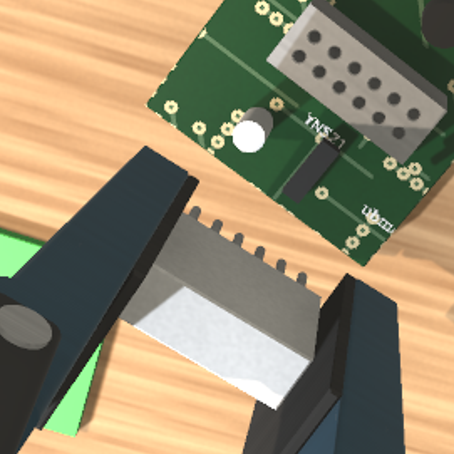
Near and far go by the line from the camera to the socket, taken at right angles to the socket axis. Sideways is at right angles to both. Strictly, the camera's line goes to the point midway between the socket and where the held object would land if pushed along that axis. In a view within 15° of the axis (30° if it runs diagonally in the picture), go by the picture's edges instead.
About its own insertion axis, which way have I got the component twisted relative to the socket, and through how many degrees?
Counterclockwise, through 4 degrees.
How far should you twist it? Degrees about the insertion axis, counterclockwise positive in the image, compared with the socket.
-4
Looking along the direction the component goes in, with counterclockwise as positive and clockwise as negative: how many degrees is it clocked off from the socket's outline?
4°
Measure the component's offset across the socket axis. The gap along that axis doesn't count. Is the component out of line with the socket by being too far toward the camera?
No
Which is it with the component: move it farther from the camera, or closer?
Move it closer to the camera, 27.4 mm.
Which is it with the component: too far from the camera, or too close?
Too far from the camera, 27.4 mm.
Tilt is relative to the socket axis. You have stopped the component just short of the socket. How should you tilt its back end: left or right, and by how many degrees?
Left, 3°
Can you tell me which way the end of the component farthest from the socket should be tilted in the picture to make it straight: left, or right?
Left
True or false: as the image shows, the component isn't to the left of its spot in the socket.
False
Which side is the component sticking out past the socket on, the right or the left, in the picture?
left
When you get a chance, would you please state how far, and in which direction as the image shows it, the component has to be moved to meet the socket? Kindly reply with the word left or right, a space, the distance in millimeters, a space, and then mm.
right 5.7 mm
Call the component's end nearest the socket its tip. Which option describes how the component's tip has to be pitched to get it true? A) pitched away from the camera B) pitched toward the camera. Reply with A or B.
B
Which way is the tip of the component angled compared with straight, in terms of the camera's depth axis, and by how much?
Away from the camera, 2°
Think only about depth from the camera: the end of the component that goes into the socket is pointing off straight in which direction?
Away from the camera
